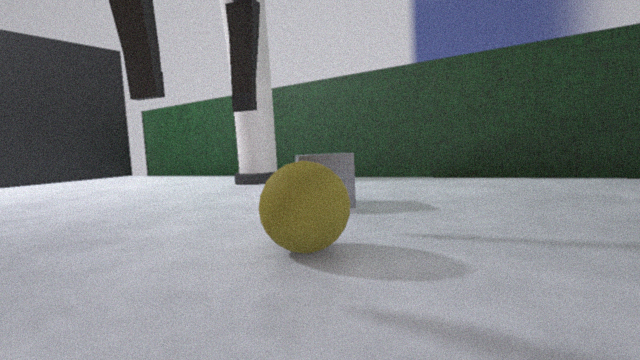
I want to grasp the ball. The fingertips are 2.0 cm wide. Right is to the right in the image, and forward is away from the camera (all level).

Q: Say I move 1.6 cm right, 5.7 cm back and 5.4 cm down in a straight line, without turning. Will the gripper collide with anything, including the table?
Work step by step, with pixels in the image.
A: Path of the gripper's tip: (205, 105) to (209, 191)
Height above the table: 9.4 cm to 4.0 cm
Nothing is in the way.
Answer: No
